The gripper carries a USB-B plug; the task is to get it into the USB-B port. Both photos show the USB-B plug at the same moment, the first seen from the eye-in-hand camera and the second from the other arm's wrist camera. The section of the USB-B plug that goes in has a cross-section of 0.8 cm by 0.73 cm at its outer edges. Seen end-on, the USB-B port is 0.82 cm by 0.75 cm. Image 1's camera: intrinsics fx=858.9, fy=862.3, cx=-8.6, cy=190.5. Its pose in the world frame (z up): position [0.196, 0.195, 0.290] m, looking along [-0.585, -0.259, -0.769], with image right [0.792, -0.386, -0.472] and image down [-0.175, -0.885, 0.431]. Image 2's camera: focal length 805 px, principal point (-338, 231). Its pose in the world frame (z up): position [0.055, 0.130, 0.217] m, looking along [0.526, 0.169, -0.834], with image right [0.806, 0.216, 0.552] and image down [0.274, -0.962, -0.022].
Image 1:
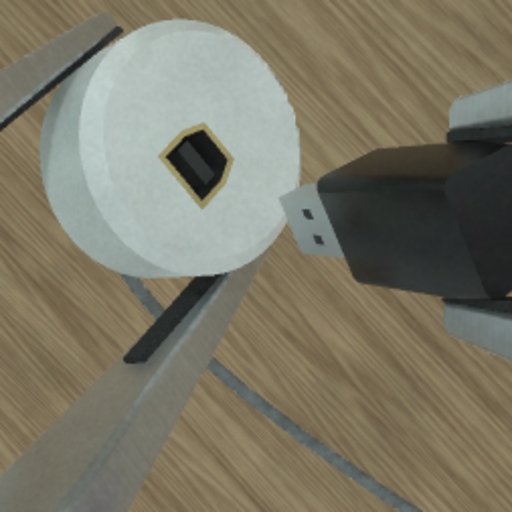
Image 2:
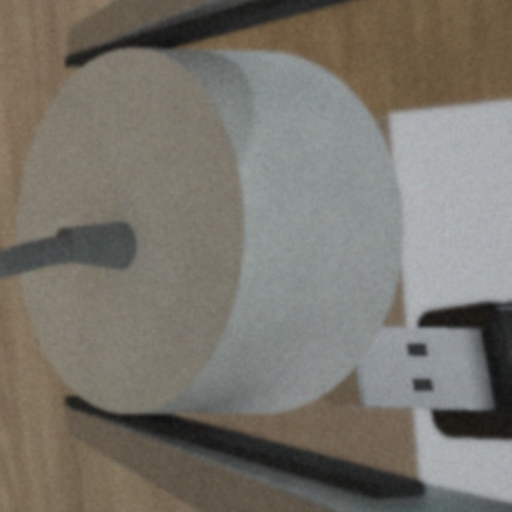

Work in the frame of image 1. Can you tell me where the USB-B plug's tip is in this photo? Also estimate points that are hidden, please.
(311, 213)
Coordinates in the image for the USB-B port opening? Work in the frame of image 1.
(199, 161)
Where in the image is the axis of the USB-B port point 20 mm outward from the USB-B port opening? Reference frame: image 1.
(296, 136)
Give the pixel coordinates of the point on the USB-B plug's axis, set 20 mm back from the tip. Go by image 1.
(413, 217)
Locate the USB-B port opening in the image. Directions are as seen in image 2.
(272, 247)
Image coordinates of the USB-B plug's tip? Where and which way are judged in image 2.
(333, 367)
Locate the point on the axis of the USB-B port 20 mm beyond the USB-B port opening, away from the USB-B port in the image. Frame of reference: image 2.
(456, 249)
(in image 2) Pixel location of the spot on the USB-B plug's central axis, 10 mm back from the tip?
(438, 370)
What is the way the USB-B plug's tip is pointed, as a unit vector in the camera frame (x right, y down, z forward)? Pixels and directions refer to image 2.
[-0.99, -0.01, 0.14]
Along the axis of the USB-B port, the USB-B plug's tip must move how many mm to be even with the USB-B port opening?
10 mm
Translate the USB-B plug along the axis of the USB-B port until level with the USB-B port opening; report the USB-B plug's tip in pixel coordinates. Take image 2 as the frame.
(246, 367)
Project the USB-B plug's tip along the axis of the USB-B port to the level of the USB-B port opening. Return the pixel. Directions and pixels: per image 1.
(264, 220)
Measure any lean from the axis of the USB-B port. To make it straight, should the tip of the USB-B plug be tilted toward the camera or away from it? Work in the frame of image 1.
The tip should be tilted 10° toward the camera.
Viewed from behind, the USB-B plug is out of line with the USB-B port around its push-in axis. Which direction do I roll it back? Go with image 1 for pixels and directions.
Counterclockwise
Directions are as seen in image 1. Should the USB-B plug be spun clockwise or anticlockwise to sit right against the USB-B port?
anticlockwise
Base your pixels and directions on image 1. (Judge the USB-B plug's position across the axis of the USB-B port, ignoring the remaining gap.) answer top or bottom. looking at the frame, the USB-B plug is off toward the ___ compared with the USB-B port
bottom
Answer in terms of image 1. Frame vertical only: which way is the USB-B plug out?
Toward the bottom
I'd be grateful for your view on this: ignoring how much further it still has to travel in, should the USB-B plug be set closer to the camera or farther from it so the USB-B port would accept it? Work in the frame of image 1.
closer
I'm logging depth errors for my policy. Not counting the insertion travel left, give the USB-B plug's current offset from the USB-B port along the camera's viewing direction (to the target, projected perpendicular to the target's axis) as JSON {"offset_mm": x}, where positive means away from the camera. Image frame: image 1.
{"offset_mm": 9}
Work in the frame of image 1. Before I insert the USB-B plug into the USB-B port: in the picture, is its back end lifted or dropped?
Dropped
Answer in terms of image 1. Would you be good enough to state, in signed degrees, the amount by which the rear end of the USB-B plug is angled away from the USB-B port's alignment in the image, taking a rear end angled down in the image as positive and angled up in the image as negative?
+5°
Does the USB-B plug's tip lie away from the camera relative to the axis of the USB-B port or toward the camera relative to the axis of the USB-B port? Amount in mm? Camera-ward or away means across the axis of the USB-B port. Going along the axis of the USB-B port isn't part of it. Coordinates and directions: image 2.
away, 4 mm
